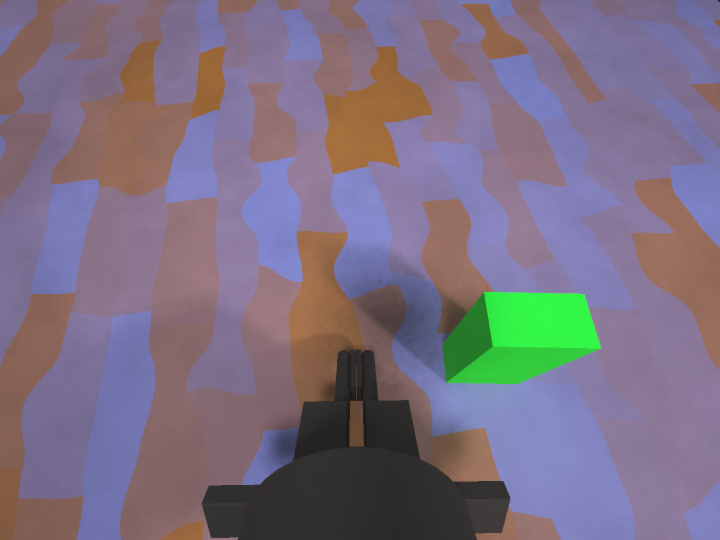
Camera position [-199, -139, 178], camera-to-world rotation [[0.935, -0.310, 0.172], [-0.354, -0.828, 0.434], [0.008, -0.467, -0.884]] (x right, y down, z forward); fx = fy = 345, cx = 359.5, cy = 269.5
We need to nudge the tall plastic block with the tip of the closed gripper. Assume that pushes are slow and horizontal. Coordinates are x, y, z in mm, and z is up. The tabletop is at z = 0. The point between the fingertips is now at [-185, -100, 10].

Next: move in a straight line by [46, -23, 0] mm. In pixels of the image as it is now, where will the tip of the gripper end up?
[462, 367]

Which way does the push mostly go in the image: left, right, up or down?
right

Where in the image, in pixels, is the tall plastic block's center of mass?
[503, 345]

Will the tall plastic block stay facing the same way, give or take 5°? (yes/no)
no
